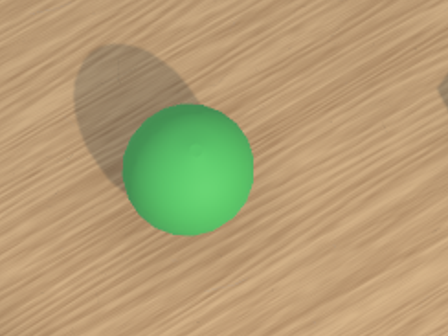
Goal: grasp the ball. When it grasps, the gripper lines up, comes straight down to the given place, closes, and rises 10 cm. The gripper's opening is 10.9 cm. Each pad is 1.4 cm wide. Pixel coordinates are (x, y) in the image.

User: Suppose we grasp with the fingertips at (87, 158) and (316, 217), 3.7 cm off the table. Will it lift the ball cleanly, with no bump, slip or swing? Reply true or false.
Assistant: true
